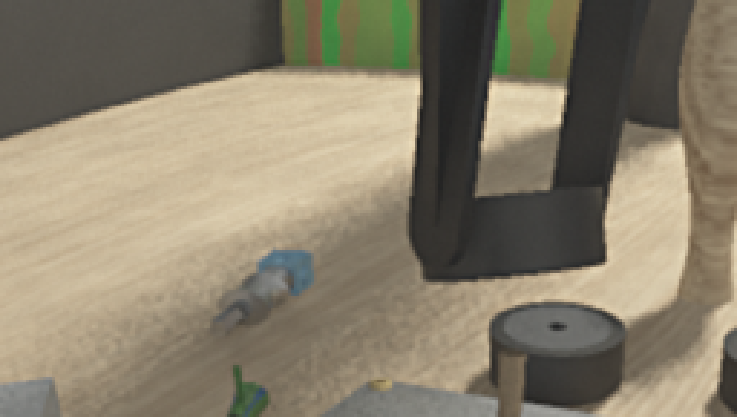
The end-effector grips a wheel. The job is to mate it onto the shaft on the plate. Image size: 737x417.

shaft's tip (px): (512, 352)
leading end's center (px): (515, 272)
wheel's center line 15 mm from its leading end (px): (507, 197)
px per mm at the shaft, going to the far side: 1.6
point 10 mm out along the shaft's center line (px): (514, 305)

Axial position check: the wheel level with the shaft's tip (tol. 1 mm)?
no
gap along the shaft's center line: 0.016 m
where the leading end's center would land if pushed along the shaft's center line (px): (511, 347)

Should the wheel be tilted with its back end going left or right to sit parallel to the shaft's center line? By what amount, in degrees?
right, 9°

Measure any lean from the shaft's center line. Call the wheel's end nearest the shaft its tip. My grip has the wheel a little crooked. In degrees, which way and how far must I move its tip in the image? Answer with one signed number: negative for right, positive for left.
9°

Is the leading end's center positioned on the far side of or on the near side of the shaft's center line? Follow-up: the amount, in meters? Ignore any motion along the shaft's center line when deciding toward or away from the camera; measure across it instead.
far side, 0.003 m

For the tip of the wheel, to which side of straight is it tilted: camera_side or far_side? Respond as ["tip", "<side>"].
["tip", "camera_side"]

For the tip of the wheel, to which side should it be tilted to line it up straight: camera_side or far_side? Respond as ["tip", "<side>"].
["tip", "far_side"]
